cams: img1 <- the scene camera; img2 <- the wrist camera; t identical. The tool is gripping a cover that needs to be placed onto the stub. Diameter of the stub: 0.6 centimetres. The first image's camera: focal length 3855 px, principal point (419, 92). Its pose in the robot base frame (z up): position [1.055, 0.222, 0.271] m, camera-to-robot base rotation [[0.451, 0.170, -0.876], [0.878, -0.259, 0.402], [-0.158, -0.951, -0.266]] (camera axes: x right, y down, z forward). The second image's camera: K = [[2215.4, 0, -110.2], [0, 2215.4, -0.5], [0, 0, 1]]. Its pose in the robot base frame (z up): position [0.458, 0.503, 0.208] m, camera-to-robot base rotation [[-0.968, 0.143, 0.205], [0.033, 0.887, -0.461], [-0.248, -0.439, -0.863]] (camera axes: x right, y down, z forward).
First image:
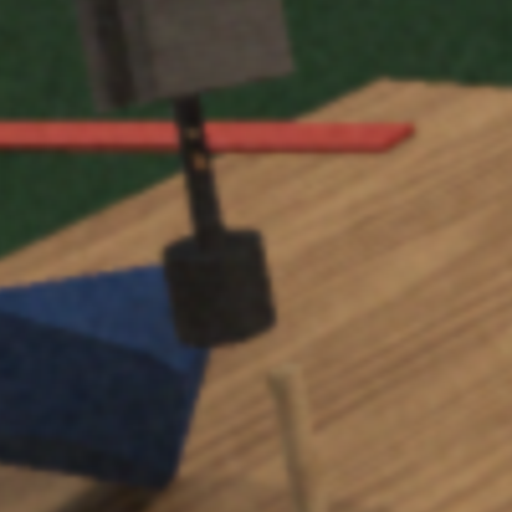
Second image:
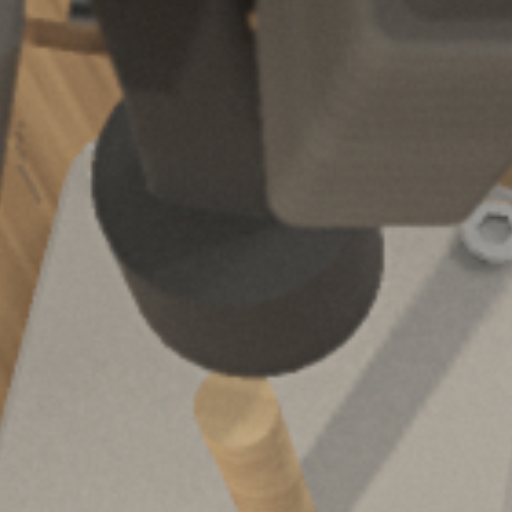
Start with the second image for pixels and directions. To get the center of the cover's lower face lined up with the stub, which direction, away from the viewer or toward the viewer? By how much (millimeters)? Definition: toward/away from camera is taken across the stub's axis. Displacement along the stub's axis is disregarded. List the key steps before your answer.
The second image: leading end at (254, 255), stub at (235, 406)
The first image: leading end at (227, 330), stub at (284, 369)
Let g be the gap along the axis, d the offset away from the second image's camera, and s the offset to the right in the second image
s ≈ 4.8 mm
In the second image it looks 9.1 mm out along the axis: 0.3 g + 0.95 d - 0.05 s = 9.1
In the first image it looks 8.5 mm out along the axis: 0.94 g - 0.19 d + 0.27 s = 8.5
Solving: g = 9.1 mm, d = 7.0 mm
So: toward, 7.0 mm
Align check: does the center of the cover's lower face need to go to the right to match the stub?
no
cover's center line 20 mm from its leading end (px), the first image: (206, 220)
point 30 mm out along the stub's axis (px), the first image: (254, 205)
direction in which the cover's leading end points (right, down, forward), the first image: [0.16, 0.95, 0.26]
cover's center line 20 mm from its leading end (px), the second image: (220, 146)
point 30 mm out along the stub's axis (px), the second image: (178, 266)
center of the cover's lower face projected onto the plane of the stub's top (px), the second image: (267, 297)
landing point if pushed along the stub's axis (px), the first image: (235, 378)
